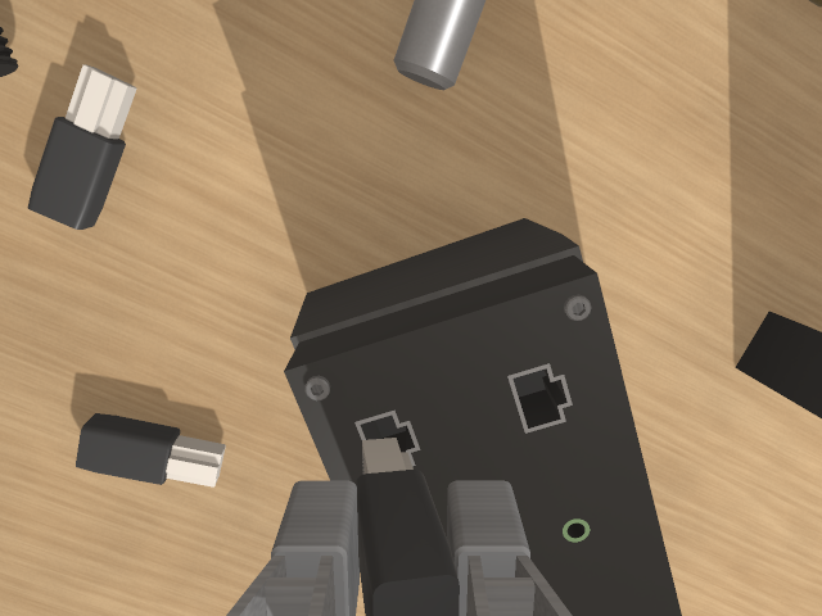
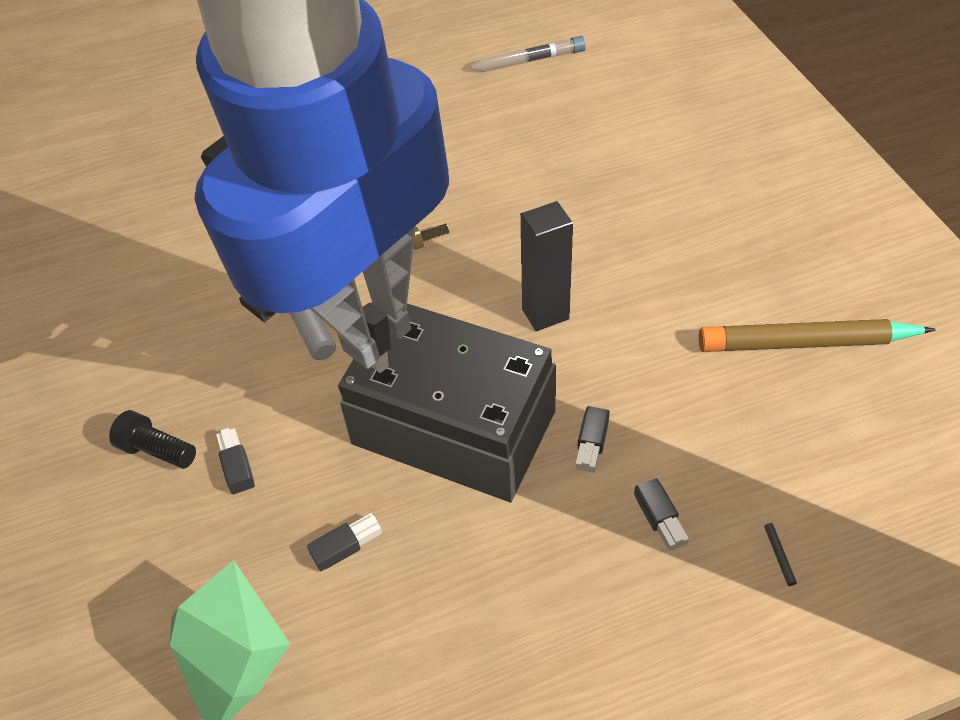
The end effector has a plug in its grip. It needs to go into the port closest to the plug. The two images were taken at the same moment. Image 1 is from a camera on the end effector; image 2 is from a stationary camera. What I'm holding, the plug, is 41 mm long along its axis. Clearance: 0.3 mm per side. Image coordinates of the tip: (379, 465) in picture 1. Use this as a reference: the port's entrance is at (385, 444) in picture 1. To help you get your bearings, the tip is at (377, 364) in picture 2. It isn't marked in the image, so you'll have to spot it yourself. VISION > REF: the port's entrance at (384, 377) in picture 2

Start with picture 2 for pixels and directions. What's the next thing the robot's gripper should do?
Swing the plug's back end 7° left and 7° toward the camera, pivoting on its tip. Turn it 18° counterclockwise, as seen from its back end. Move the plug 2 mm right and 1 mm toward the camera. Then slide it straight in.
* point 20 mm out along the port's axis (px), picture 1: (380, 499)
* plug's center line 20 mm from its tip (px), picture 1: (394, 527)
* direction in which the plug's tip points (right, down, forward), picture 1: [-0.17, -0.25, 0.95]
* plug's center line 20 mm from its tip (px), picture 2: (374, 340)
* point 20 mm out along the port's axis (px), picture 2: (378, 358)
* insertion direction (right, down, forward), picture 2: [0.08, 0.55, 0.83]
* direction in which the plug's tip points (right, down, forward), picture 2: [-0.01, 0.67, 0.75]
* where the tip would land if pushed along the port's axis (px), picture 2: (380, 376)
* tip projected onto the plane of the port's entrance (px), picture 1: (382, 435)
